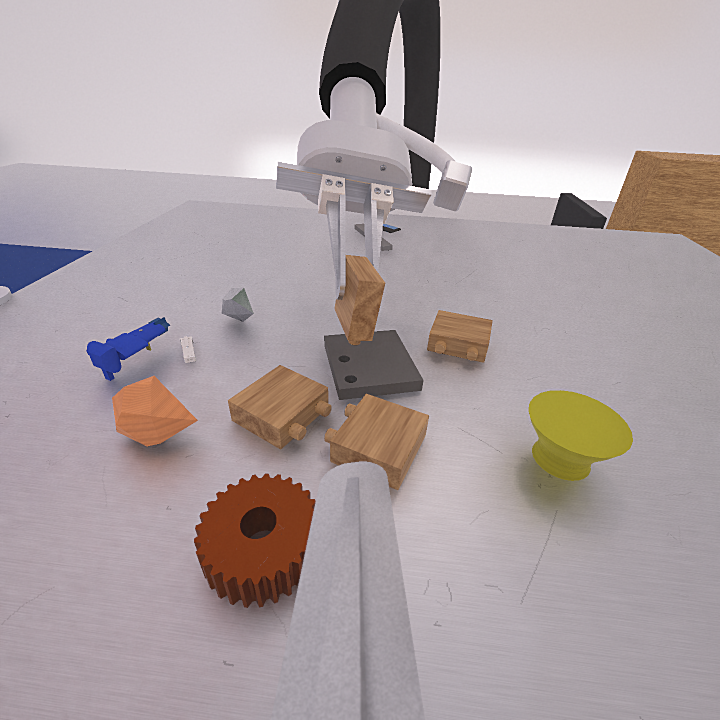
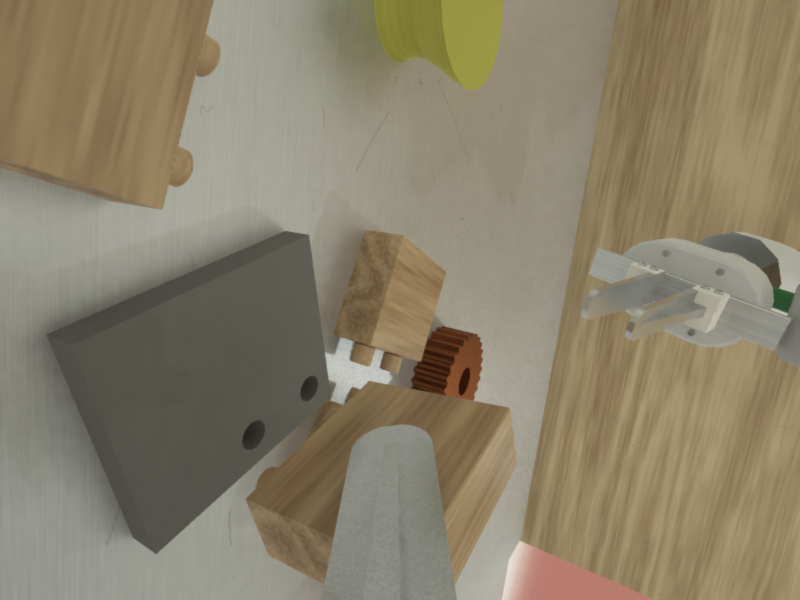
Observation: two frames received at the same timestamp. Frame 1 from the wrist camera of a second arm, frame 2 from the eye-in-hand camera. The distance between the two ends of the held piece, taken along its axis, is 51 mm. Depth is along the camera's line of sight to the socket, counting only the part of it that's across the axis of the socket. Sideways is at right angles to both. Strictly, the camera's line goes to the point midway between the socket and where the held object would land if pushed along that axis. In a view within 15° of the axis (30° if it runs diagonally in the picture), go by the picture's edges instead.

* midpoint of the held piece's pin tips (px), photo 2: x=301, y=450
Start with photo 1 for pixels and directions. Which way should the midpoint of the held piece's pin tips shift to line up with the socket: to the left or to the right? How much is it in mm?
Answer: left, 1.4 mm
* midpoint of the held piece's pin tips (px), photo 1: x=350, y=333
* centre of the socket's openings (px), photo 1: x=347, y=368
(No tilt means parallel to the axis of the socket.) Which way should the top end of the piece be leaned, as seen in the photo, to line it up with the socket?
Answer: Left
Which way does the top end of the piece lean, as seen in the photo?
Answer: Right
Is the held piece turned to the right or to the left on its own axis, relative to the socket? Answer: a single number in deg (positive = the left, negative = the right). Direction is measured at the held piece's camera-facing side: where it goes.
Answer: -1
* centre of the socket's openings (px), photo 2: x=283, y=410
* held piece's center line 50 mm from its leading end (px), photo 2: x=470, y=505
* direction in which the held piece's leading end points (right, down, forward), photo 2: [-0.83, -0.06, 0.56]
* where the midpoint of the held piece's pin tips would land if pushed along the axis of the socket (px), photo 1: x=349, y=357
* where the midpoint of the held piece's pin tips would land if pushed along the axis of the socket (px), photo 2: x=246, y=426
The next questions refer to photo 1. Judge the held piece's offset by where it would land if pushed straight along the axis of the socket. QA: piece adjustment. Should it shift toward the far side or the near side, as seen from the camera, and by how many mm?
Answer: Near side, 14.9 mm
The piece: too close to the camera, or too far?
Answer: Too far
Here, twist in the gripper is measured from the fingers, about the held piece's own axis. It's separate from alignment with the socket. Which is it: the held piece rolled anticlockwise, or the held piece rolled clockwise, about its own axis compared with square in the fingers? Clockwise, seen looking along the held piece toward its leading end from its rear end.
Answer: anticlockwise
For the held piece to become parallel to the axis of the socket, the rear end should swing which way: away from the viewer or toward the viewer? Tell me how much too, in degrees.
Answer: toward, 3 degrees
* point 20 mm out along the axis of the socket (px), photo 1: x=347, y=345
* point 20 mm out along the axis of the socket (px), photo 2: x=333, y=430
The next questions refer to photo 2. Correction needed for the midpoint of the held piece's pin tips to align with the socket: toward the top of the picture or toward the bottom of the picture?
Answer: up
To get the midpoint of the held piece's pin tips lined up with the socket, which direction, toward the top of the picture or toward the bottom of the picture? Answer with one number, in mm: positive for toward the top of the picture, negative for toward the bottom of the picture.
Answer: 8.4
